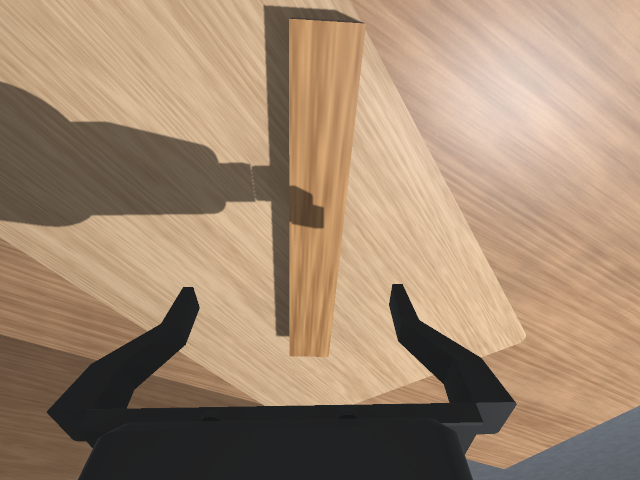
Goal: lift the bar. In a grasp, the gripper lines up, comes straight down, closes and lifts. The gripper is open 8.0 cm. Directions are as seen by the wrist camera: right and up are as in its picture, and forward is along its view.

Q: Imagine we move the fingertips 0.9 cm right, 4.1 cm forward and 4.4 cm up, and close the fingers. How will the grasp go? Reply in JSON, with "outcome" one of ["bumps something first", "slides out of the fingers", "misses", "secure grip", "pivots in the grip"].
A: {"outcome": "secure grip"}
